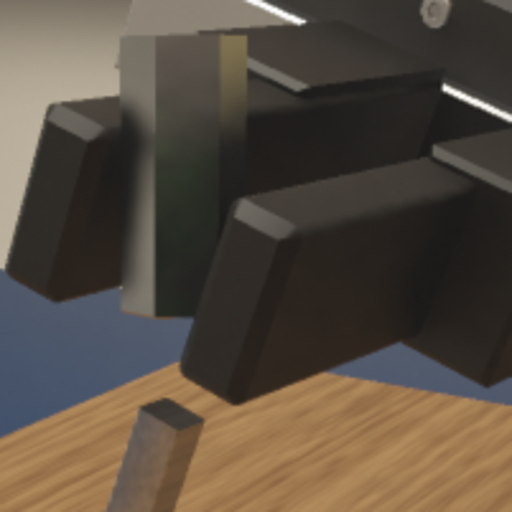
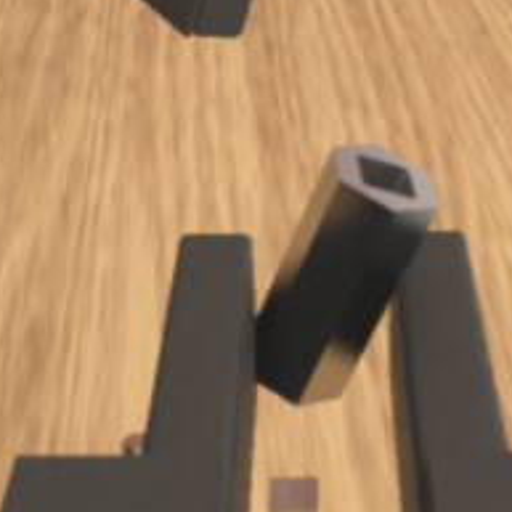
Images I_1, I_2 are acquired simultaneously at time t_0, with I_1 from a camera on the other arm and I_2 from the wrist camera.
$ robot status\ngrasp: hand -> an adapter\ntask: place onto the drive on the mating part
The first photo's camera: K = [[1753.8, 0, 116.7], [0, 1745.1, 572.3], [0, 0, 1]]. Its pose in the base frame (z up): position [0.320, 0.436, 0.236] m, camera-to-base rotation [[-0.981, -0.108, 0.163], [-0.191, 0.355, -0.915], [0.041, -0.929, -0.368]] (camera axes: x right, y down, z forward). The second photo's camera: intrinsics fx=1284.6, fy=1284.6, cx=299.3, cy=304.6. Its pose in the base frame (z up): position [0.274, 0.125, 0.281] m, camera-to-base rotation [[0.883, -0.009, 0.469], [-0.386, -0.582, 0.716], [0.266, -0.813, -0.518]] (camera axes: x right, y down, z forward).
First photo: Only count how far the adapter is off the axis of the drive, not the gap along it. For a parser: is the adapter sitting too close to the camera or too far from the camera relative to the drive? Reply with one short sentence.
It is too close to the camera.

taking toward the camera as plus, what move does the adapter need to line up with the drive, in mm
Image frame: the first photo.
-5.2 mm

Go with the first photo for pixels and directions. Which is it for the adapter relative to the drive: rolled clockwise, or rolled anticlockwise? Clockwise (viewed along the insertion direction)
anticlockwise

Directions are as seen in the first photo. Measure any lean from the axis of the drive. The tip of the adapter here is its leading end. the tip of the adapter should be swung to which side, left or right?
left

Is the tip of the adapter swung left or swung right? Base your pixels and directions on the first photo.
It's swung right.

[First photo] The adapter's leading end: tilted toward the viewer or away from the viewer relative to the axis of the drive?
toward

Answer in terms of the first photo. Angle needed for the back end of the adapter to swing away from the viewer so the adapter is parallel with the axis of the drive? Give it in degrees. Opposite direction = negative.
-14

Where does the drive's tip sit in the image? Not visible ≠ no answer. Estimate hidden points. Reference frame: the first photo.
[172, 413]

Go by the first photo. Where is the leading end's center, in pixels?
[182, 312]

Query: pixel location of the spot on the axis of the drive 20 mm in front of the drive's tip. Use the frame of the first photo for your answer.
[221, 266]

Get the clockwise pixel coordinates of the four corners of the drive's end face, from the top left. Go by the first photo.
[137, 407], [166, 396], [206, 420], [178, 431]

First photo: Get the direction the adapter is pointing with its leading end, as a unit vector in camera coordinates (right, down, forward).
[0.00, 0.96, 0.27]

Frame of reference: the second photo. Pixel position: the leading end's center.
[291, 371]

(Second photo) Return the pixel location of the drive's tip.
[293, 492]

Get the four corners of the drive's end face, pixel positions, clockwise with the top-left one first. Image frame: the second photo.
[269, 477], [317, 476], [318, 508], [268, 509]

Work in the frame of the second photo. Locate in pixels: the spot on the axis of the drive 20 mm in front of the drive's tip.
[289, 366]

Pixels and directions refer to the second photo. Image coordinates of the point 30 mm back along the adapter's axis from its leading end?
[383, 181]

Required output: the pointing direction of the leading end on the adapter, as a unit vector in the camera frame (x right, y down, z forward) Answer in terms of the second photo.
[-0.36, 0.75, 0.55]

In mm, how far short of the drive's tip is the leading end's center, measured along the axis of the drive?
15.1 mm

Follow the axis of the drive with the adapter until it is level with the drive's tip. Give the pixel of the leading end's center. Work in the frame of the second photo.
[294, 463]

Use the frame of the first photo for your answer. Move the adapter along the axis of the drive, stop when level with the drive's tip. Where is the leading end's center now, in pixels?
[145, 424]
